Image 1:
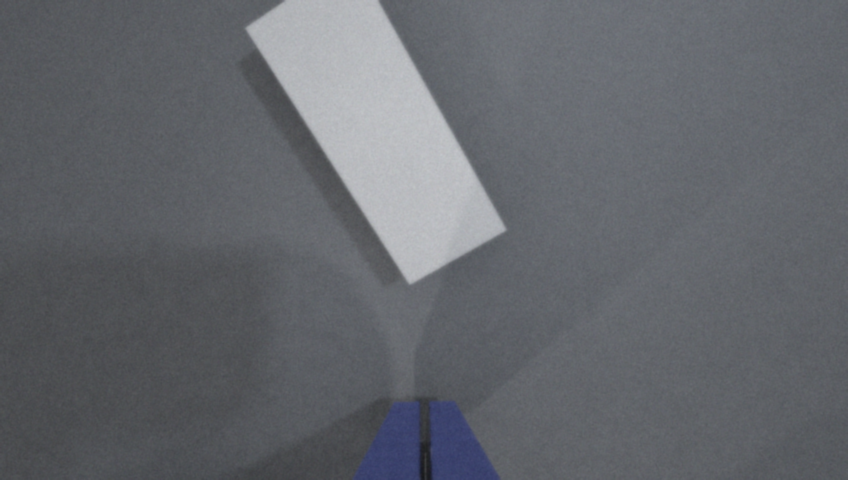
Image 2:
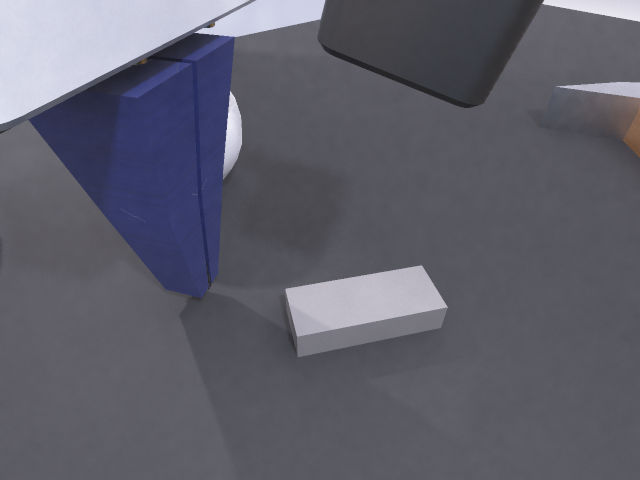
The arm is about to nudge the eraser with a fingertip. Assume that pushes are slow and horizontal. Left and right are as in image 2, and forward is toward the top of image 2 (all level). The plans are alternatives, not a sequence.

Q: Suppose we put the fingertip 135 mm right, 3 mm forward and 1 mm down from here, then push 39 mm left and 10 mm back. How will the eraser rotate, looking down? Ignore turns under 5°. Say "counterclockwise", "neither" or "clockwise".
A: neither

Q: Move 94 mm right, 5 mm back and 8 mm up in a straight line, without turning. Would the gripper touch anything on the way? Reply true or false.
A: true

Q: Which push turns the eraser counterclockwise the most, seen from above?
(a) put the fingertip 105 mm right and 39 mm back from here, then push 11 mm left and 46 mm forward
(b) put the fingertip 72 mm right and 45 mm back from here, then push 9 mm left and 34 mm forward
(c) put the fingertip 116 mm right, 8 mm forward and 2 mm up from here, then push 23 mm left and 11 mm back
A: (a)

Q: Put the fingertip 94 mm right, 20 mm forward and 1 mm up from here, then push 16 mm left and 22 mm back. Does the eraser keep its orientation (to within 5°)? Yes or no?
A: No

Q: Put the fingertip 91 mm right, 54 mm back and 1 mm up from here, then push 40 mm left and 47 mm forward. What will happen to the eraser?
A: It slides, and turns clockwise by about 35° (seen from above).

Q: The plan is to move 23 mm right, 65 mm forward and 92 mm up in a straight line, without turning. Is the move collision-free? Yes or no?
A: Yes
